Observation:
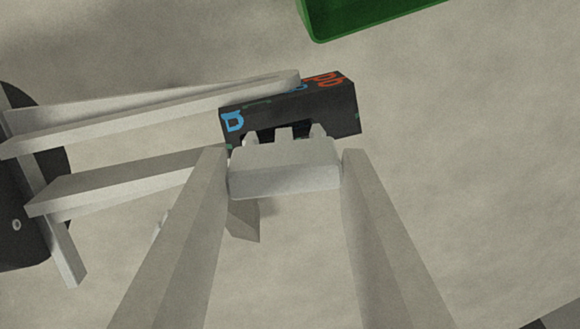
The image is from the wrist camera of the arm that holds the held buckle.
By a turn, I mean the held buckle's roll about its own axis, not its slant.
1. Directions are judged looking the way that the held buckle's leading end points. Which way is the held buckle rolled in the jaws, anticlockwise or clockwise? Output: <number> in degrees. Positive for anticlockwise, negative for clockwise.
8
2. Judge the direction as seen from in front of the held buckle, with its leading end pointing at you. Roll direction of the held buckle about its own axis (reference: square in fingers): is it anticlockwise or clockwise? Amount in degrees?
8° clockwise
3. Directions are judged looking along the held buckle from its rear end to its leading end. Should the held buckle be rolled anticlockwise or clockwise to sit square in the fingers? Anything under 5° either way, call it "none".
Clockwise
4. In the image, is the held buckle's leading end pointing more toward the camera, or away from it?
Away
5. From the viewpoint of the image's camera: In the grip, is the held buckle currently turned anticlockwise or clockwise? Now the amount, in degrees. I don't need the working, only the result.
8° anticlockwise
